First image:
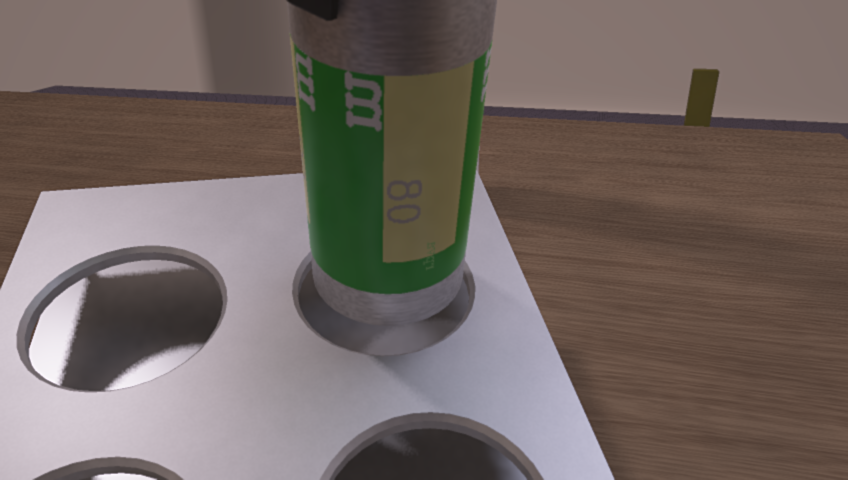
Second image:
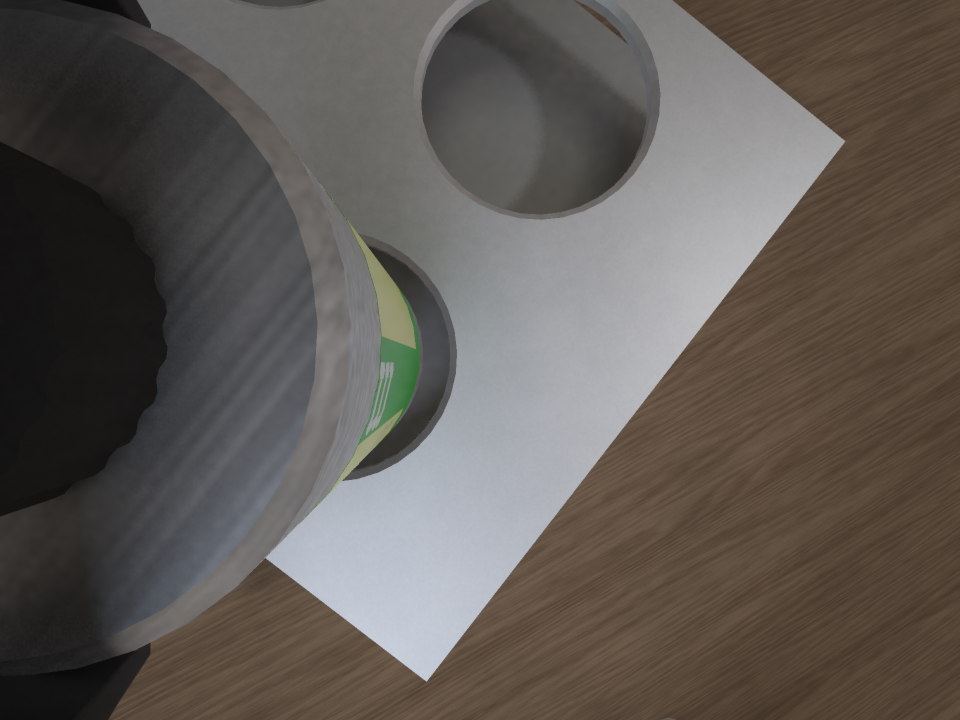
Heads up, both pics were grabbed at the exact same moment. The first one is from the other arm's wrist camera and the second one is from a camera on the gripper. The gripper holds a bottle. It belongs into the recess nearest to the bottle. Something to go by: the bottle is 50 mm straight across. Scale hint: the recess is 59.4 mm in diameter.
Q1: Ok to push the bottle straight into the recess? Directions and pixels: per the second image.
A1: Yes. It's lined up and straight, so guide it straight in.
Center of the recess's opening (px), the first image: (384, 283)
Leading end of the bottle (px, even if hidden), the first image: (388, 273)
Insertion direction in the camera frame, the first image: [-0.05, 0.75, 0.66]
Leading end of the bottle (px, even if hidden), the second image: (318, 355)
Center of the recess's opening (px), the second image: (331, 355)
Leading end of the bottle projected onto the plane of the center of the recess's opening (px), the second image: (324, 355)
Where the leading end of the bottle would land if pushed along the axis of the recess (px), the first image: (388, 286)
